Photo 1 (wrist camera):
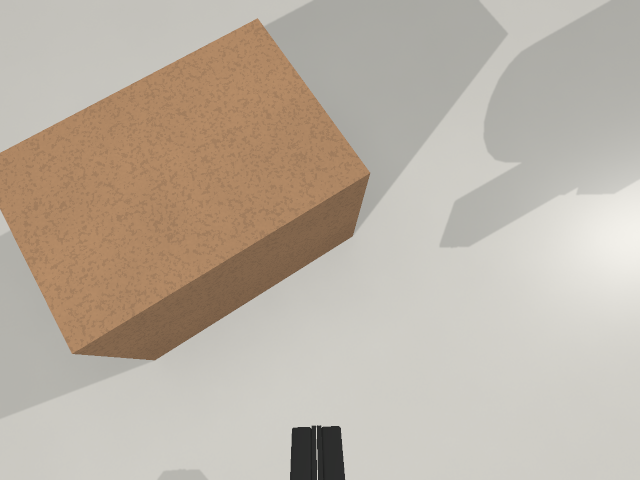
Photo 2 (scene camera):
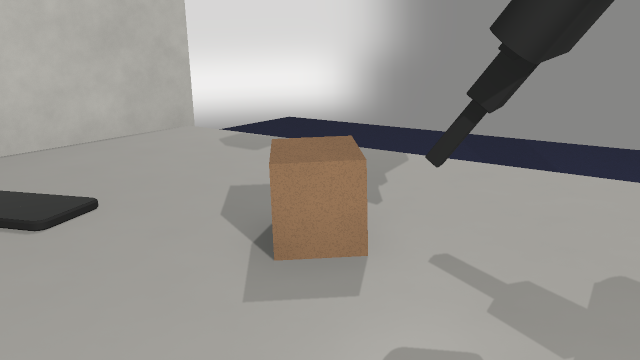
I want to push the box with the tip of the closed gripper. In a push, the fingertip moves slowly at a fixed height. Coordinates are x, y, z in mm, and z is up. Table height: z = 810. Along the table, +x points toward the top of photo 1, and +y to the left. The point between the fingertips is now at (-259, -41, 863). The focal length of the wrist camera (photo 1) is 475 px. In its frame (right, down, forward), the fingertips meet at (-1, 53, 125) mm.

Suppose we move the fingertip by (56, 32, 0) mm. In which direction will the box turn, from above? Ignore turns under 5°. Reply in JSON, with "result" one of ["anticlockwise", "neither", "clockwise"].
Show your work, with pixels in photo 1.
The push goes from (316, 441) to (209, 235).
In photo 1, it goes mostly up.
The center of mass is at (201, 207). Projected to the push's height, it's at (185, 184).
The push's line passes through the center of mass.
Pushing up, through the center of mass, slides it with almost no turn.
Answer: {"result": "neither"}
